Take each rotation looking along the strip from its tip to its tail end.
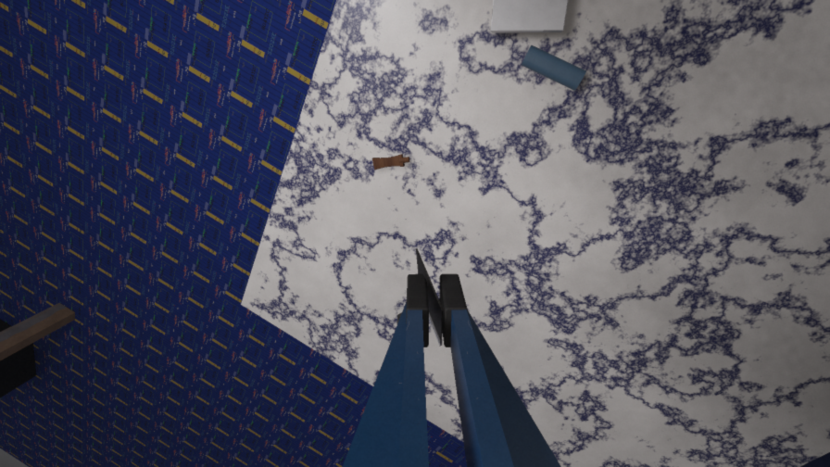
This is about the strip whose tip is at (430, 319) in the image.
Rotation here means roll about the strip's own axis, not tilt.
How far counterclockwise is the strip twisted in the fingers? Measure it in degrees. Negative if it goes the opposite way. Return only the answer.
-20
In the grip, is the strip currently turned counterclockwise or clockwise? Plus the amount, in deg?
Clockwise, 20°
